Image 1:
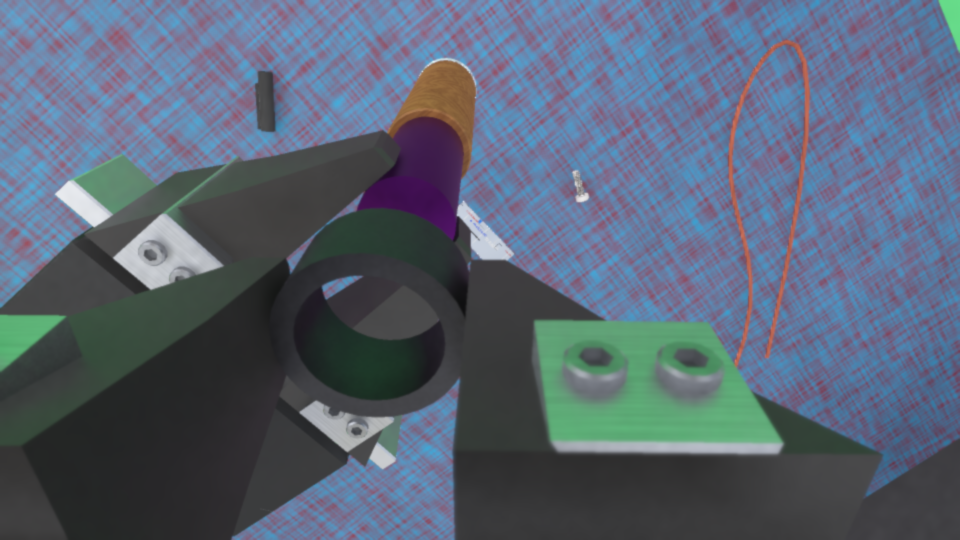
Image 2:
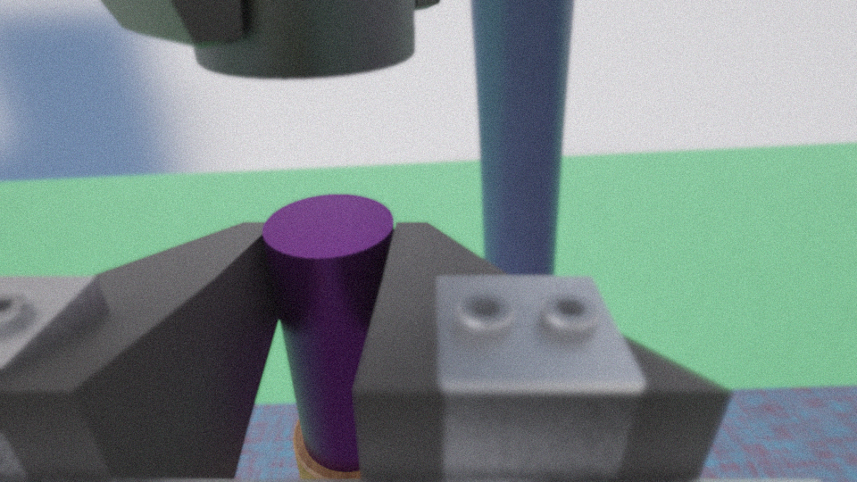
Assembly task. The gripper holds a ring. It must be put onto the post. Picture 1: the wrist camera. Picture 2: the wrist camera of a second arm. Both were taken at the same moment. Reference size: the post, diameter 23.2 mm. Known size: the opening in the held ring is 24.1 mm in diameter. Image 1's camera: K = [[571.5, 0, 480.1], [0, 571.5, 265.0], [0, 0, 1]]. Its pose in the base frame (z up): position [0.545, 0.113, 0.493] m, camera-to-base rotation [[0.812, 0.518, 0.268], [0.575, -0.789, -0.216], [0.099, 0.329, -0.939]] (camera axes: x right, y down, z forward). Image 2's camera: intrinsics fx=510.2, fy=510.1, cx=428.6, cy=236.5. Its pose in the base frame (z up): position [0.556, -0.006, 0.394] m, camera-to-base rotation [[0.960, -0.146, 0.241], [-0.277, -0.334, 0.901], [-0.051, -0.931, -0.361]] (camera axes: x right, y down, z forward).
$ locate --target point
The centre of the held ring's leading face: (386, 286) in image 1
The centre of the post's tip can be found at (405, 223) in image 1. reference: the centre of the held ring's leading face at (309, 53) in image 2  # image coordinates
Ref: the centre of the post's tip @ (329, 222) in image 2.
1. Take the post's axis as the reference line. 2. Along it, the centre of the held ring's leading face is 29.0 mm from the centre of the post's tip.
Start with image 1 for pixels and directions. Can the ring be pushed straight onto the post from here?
Yes. It's lined up and straight, so guide it straight on.
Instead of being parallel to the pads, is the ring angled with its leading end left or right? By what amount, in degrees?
0°
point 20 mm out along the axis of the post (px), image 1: (393, 264)
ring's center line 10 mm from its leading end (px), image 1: (377, 315)
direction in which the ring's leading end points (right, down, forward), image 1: [0.01, -0.47, 0.88]
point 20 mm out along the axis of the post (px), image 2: (316, 112)
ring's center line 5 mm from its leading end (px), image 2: (305, 17)
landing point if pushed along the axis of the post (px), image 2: (329, 222)
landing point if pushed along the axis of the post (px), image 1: (405, 223)
